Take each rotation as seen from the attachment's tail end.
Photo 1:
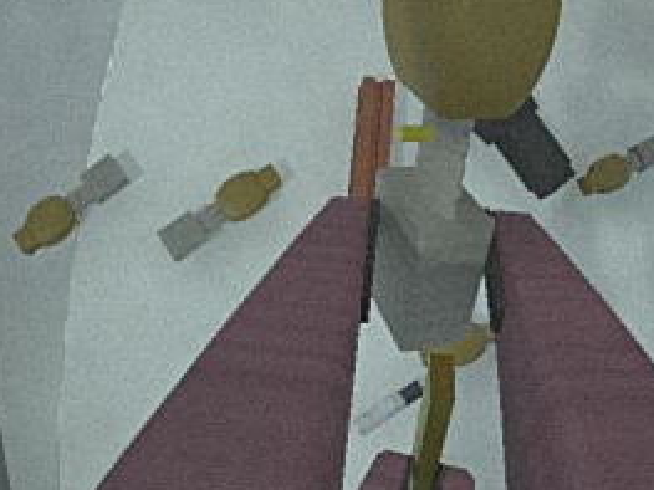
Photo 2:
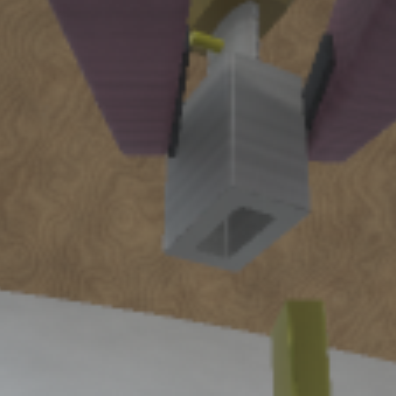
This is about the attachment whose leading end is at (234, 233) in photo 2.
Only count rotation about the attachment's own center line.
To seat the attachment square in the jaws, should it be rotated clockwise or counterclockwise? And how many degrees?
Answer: Clockwise, 22.4°
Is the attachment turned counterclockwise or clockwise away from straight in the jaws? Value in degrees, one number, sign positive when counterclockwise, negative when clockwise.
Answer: 22.4
